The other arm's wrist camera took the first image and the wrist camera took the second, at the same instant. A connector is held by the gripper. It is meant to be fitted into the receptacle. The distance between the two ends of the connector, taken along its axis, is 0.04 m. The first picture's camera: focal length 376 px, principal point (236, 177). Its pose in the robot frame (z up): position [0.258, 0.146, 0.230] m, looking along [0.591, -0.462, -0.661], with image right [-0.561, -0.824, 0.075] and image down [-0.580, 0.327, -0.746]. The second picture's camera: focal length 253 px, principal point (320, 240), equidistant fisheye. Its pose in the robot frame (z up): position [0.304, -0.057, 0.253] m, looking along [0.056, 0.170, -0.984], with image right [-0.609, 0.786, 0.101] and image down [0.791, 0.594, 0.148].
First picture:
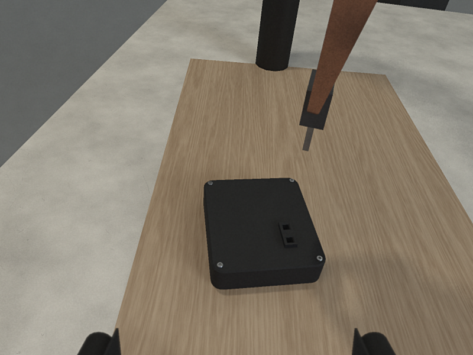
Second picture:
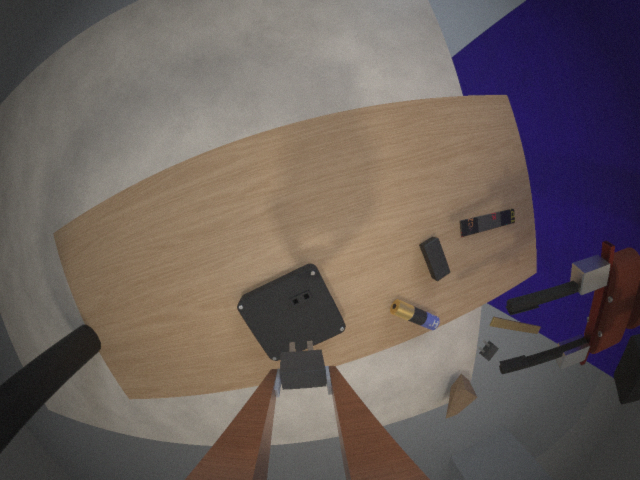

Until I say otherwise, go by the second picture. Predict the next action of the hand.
Turn the connector 23° counterclockwise, as seen from its tail end. Shift the connector 2.5 mm right and 2.2 mm closer to the camera. Then push it straight in.

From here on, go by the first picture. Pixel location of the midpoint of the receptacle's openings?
(288, 232)

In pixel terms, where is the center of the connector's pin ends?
(306, 143)

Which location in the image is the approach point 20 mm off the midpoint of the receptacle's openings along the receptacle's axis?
(292, 213)

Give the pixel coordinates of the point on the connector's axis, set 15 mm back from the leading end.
(312, 121)

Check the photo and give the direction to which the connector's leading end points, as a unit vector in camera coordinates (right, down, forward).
[-0.07, 0.75, 0.66]

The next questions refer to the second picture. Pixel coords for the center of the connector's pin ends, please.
(301, 343)

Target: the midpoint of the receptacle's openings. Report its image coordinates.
(300, 299)

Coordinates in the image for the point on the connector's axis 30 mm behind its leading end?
(302, 369)

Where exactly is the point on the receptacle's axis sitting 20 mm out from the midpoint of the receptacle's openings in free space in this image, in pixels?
(301, 307)

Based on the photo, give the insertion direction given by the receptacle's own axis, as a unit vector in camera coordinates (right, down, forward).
[-0.10, -0.15, 0.98]

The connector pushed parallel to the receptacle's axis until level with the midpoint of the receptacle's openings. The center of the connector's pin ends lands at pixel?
(298, 301)

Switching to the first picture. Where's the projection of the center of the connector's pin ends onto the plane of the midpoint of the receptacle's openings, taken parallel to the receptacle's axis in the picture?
(285, 229)

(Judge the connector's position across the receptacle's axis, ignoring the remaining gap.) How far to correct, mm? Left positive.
-2.2 mm
